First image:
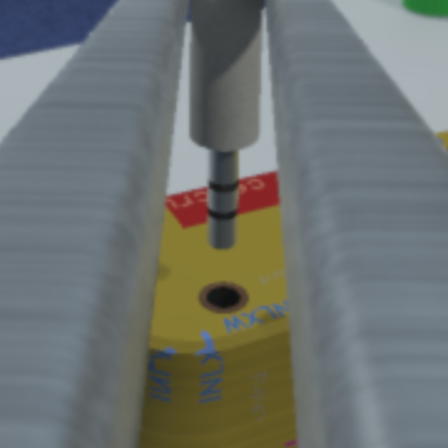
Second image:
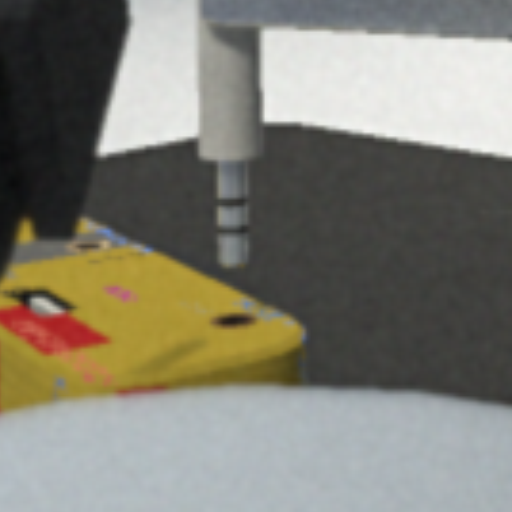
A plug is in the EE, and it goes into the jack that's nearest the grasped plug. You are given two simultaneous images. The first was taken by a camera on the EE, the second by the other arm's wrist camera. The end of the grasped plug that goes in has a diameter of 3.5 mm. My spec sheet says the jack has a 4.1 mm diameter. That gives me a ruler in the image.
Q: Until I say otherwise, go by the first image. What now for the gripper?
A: It's lined up and straight, so guide it straight in.
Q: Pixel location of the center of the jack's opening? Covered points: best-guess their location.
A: [223, 297]
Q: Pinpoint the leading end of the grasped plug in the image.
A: [222, 244]
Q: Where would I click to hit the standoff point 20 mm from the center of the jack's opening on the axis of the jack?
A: [226, 142]
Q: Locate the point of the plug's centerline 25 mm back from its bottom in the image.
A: [225, 42]
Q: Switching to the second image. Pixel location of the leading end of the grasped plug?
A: [233, 265]
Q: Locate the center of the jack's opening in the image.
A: [234, 320]
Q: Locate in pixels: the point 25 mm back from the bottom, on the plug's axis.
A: [229, 65]
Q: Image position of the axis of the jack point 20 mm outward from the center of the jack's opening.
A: [231, 162]
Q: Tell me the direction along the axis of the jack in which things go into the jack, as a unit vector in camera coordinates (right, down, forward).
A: [0.01, 1.00, 0.06]
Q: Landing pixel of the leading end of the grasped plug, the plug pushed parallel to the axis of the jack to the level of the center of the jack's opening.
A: [234, 321]
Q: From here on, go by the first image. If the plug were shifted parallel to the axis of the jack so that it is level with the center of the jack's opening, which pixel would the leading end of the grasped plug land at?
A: [221, 297]
